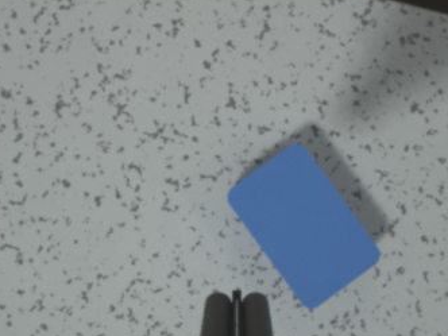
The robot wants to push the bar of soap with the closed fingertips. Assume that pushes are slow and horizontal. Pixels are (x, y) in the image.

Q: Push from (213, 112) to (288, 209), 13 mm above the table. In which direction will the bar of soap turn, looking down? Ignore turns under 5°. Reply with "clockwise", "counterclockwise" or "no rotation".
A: no rotation

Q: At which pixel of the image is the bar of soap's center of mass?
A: (300, 224)

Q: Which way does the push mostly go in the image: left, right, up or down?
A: down
